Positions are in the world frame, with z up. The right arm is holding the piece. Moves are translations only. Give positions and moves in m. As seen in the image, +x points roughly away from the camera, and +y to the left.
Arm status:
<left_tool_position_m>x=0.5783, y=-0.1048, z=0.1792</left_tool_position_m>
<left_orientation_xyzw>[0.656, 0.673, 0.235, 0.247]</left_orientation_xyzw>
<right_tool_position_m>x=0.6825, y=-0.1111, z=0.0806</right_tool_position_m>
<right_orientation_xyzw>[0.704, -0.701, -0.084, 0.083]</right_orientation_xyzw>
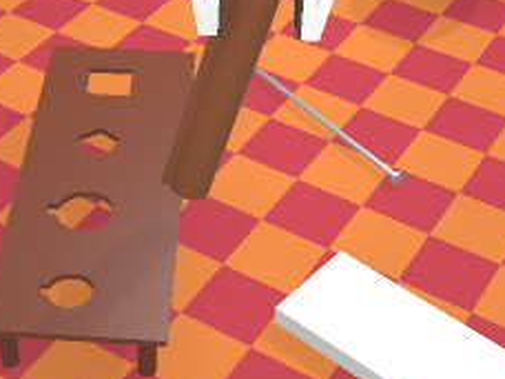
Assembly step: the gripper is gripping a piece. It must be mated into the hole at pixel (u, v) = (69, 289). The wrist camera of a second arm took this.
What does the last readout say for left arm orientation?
[0.656, 0.673, 0.235, 0.247]
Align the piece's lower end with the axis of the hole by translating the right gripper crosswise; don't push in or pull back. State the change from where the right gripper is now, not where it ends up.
x=-0.0301, y=0.0284, z=0.0000
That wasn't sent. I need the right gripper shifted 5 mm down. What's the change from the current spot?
x=0.0000, y=0.0000, z=-0.0050
